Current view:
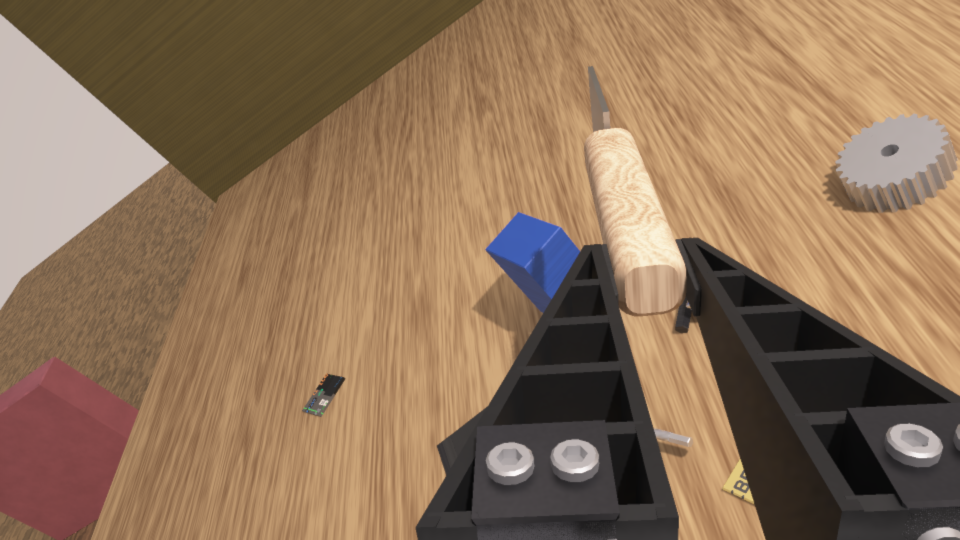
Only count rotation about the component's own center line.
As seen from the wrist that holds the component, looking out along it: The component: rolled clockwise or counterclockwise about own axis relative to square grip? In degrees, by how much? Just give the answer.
3° counterclockwise

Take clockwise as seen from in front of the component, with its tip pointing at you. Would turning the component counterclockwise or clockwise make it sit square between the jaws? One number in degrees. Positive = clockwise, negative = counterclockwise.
-3

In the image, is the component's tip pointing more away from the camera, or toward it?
Away

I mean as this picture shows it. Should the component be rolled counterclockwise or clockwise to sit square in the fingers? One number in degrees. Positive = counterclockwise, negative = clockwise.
-3
